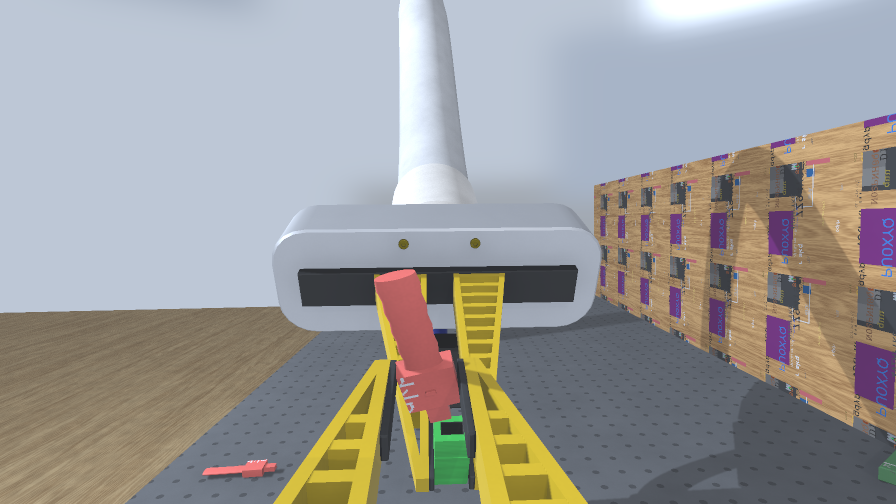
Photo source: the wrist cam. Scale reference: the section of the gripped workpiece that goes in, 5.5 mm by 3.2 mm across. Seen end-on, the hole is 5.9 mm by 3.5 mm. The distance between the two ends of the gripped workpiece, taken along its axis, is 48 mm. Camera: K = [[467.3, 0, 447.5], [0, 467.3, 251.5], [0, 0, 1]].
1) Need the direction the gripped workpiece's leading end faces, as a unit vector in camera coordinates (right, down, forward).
[0.18, 0.79, 0.59]
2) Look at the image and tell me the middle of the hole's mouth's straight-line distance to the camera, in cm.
13.6 cm
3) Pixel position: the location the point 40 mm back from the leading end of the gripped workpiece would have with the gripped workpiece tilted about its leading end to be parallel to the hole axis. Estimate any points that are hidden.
[442, 303]
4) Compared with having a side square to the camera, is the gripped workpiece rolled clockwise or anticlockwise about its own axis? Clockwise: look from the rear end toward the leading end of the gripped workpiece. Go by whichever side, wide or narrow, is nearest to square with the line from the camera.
clockwise
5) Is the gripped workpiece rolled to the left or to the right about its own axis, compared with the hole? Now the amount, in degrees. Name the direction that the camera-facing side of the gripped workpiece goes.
right, 4°
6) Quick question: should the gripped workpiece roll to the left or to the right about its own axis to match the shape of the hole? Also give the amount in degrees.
left, 4°
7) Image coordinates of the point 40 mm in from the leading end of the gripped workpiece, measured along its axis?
[403, 303]
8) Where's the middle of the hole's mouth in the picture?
[452, 428]
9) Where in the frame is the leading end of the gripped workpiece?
[440, 415]
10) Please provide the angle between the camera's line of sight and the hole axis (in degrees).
32°
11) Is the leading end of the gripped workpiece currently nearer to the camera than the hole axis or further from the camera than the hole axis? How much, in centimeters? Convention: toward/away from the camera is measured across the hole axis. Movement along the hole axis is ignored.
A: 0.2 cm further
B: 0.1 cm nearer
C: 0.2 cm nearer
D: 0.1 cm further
C
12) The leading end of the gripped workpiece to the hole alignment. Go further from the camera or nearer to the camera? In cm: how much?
further, 0.2 cm
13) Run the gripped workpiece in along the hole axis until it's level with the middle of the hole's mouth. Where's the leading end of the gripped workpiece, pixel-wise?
[440, 434]
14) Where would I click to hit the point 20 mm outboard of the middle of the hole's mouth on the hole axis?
[454, 382]
